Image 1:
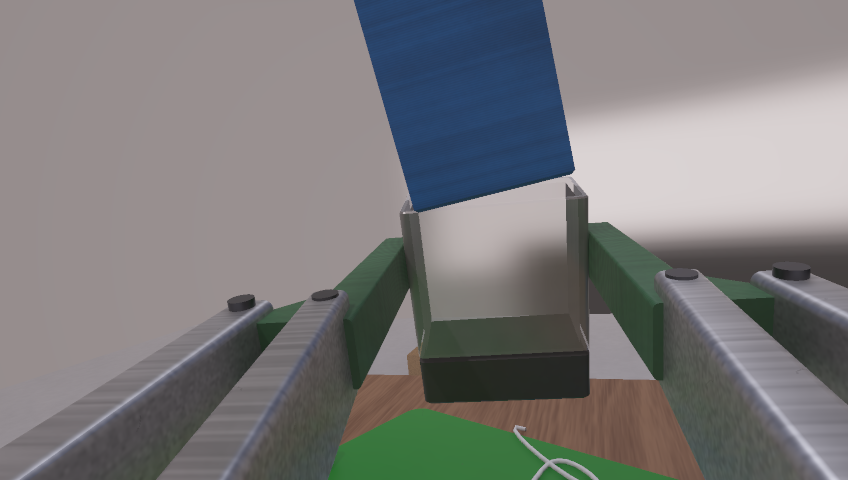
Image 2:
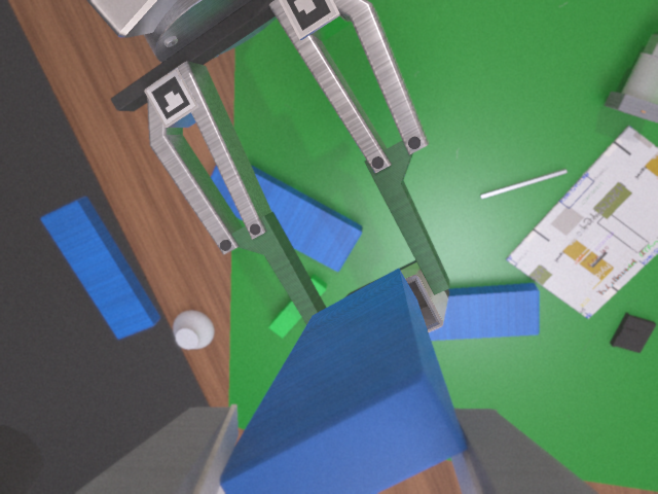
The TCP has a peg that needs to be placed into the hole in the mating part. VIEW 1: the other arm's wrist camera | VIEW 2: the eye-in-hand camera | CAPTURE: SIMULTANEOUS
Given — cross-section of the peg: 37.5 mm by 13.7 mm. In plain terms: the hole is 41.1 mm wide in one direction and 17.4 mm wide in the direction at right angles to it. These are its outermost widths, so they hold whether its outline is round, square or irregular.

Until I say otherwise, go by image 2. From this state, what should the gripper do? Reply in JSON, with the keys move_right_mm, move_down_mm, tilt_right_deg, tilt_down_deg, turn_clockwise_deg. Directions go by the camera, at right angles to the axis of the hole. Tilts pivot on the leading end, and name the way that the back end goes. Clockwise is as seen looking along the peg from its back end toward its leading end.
{"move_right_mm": 4.5, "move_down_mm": 7.3, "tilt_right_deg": -9, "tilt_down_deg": 2, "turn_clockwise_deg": 1}
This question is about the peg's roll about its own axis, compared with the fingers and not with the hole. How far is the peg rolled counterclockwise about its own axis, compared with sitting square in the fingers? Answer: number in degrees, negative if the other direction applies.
29.4
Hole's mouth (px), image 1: (490, 193)
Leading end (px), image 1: (492, 189)
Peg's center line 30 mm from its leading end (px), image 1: (461, 62)
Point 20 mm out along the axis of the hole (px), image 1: (484, 114)
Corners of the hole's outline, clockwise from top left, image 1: (415, 192), (565, 178), (577, 194), (408, 209)
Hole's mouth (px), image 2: (377, 324)
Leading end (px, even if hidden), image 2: (364, 307)
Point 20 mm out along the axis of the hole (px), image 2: (367, 339)
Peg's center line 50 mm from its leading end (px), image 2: (358, 343)
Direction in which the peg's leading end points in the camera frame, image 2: [0.10, -0.09, 0.99]
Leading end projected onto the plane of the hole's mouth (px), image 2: (365, 305)
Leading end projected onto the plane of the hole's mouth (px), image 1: (493, 201)
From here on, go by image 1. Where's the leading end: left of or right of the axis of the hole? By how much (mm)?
Right, 0.6 mm
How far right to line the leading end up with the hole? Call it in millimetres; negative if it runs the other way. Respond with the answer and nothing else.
-0.6
